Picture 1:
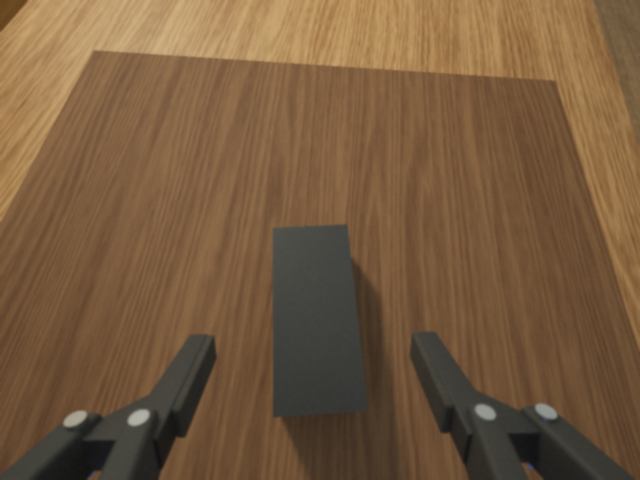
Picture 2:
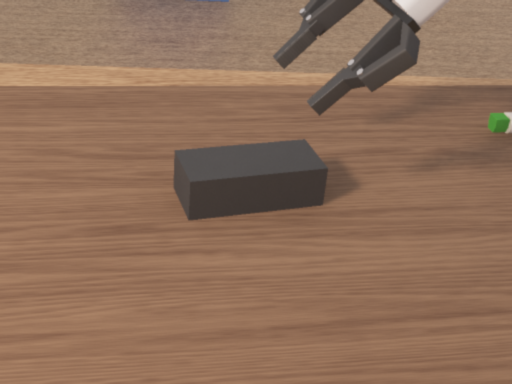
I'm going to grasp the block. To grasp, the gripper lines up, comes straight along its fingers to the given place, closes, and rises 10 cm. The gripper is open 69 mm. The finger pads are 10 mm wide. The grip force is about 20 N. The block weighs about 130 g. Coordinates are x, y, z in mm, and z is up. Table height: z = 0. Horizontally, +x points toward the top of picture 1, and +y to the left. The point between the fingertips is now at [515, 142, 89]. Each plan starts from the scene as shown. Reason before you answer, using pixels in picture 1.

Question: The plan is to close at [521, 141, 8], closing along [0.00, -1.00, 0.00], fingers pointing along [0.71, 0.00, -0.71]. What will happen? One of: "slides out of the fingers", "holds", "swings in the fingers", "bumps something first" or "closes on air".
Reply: Open fingertips: [256, 355] and [375, 354]
Their height above the table: 8 mm
Way in: clear.
The fingers overlap it by 38 mm from their tips.
Width at the pads: 46 mm
Once gripped, the pads press on it head-on.
Weight: about 130 g
Center of mass: [314, 315]
The pads can hold that.
Answer: holds

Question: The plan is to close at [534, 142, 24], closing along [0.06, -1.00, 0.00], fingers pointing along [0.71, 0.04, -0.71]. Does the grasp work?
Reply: Open fingertips: [251, 330] and [375, 322]
Their height above the table: 24 mm
Way in: clear.
The fingers overlap it by 16 mm from their tips.
Width at the pads: 45 mm
Once gripped, the pads press on it head-on.
Weight: about 130 g
Center of mass: [314, 315]
The pads can hold that.
Answer: Yes

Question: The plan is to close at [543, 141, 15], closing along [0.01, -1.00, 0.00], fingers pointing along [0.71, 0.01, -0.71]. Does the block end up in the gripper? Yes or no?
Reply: Open fingertips: [257, 314] and [374, 313]
Their height above the table: 15 mm
Way in: clear.
The fingers overlap it by 28 mm from their tips.
Width at the pads: 46 mm
Once gripped, the pads press on it head-on.
Weight: about 130 g
Center of mass: [314, 315]
The pads can hold that.
Answer: Yes

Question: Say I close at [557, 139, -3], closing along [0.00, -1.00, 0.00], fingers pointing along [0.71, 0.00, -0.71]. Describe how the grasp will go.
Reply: Open fingertips: [265, 297] and [370, 298]
Their height above the table: -3 mm
Way in: a finger hits the table at [385, 310].
Answer: A finger hits the table on the way in.

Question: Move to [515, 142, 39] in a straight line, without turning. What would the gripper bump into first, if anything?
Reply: Path of the gripper's tip: [313, 345] to [313, 359]
Height above the table: 89 mm to 39 mm
Nothing is in the way.
Answer: Nothing
